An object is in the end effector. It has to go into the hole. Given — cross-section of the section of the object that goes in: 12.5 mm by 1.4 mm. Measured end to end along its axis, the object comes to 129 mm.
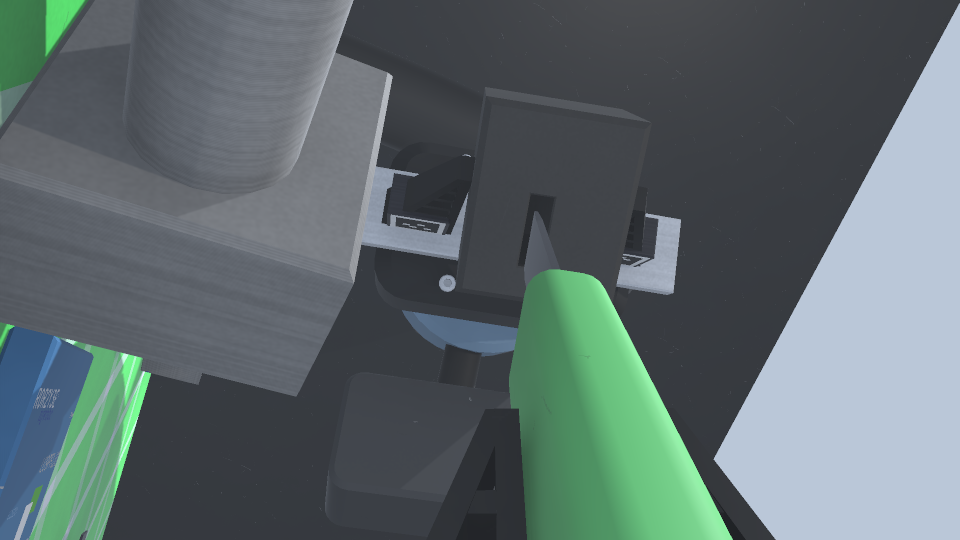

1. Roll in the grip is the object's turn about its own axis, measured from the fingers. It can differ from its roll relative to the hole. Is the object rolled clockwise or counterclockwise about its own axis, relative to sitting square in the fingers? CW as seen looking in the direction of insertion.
clockwise

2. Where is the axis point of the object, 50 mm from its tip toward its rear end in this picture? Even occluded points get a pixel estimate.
[552, 322]

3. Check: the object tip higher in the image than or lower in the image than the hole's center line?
higher

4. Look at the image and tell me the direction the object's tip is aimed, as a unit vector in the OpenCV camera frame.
[0.01, -0.28, 0.96]

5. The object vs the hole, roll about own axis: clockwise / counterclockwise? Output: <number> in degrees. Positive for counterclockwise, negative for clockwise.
0

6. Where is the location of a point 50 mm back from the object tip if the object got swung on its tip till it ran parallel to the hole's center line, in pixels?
[552, 322]

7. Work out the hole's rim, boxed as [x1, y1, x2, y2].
[517, 194, 554, 269]

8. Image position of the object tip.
[530, 239]

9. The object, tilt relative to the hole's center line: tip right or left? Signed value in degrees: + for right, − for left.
0

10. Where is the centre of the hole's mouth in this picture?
[535, 232]

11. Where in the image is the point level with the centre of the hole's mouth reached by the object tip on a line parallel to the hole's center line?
[528, 229]
